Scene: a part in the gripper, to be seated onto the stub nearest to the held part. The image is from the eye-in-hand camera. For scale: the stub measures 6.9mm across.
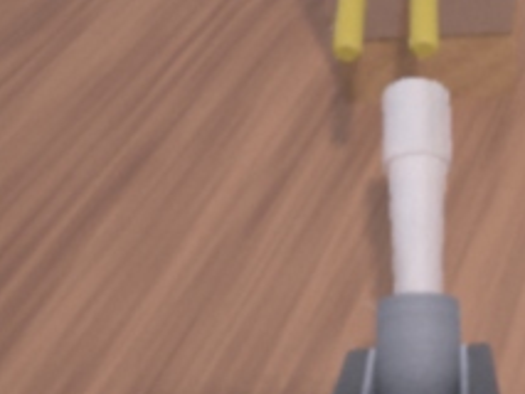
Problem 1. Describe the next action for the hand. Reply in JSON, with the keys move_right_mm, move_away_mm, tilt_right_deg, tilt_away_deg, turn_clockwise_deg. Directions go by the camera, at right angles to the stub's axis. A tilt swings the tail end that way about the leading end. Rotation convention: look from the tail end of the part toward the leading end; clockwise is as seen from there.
{"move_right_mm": 1.8, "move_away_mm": 1.4, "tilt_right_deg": -1, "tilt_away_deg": -13, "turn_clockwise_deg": 0}
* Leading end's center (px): (416, 96)
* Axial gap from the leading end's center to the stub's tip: 0.017 m
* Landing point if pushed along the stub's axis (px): (416, 45)
